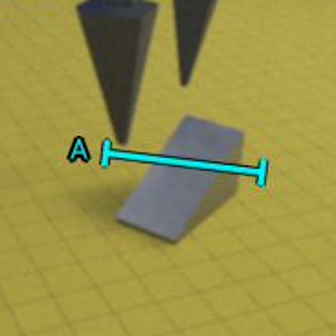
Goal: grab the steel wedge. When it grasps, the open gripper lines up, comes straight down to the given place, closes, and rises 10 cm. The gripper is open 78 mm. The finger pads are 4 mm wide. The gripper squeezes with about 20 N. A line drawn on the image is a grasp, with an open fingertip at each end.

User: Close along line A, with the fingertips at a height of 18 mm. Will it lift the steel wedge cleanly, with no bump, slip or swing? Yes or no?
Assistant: Yes
